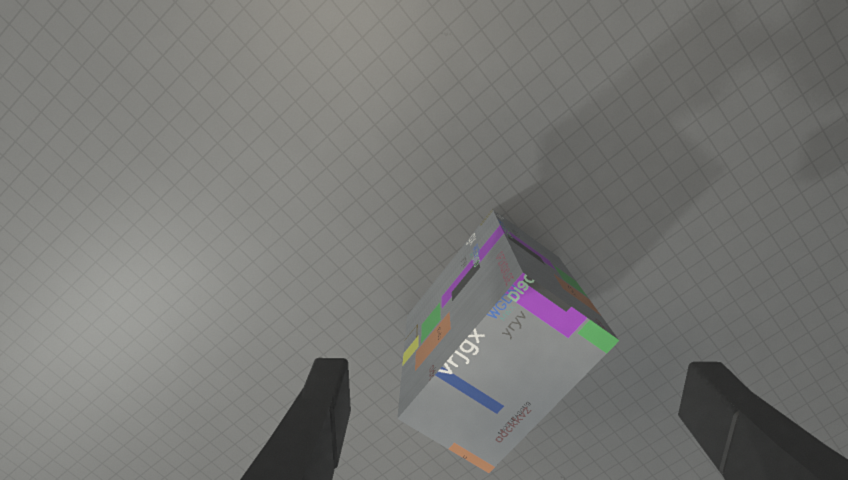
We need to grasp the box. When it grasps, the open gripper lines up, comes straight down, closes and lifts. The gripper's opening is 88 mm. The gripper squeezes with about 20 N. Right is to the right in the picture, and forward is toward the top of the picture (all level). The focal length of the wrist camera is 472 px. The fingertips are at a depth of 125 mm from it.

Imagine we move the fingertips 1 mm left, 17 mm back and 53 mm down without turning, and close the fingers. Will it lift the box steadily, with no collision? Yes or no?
Yes
